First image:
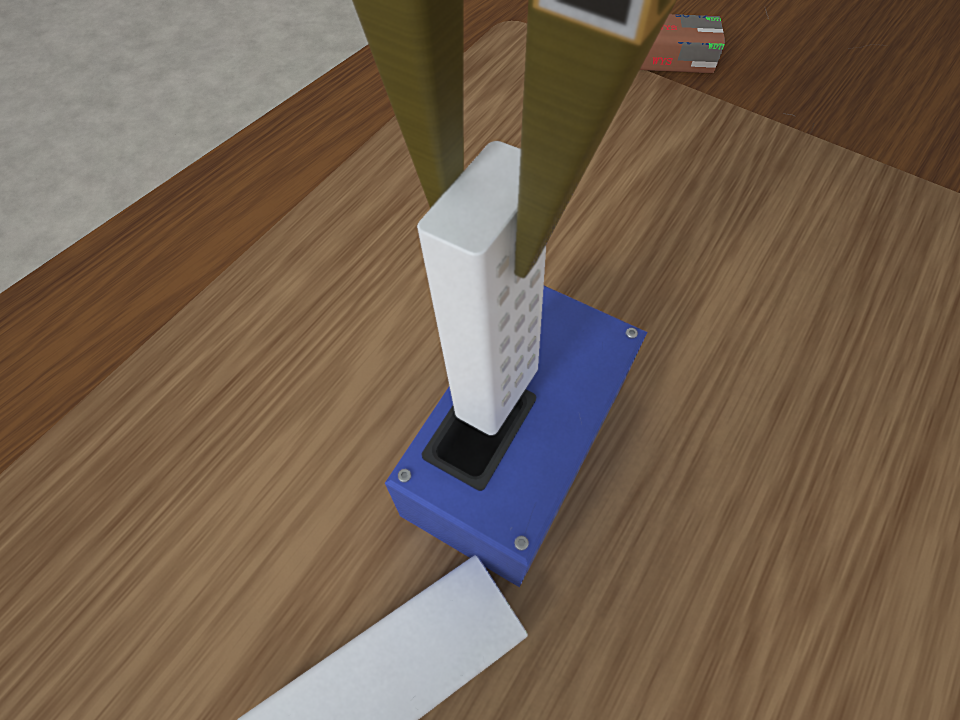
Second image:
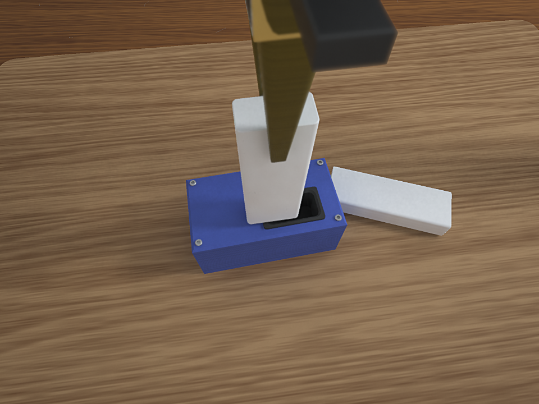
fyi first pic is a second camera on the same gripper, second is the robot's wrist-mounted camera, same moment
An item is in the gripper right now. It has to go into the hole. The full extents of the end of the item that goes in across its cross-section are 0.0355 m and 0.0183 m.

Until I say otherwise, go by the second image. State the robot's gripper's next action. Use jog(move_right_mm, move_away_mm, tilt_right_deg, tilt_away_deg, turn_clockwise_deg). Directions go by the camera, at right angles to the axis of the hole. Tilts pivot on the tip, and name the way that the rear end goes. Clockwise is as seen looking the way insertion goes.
jog(14.0, 4.8, -1, 3, -2)

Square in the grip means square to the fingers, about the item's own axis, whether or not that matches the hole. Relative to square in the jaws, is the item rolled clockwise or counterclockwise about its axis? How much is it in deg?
0.0 degrees

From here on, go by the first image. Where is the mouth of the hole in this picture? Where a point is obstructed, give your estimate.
(480, 424)

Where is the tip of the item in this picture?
(497, 390)

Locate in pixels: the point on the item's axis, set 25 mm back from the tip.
(495, 357)

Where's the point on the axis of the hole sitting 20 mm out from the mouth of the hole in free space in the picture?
(480, 402)

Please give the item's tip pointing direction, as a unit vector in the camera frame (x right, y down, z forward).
[0.05, 0.51, 0.86]

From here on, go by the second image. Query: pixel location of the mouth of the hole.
(291, 206)

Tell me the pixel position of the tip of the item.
(271, 209)

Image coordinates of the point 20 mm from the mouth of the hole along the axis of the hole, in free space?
(292, 192)

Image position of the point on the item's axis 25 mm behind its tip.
(271, 193)

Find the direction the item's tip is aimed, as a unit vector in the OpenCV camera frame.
[-0.01, 0.43, 0.90]

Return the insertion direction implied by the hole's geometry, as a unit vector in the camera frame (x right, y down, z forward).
[0.00, 0.48, 0.87]

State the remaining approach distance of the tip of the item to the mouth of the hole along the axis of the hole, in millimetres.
3 mm

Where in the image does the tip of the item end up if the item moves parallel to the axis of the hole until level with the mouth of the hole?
(271, 211)

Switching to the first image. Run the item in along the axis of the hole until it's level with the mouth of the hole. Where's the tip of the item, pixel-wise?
(497, 393)
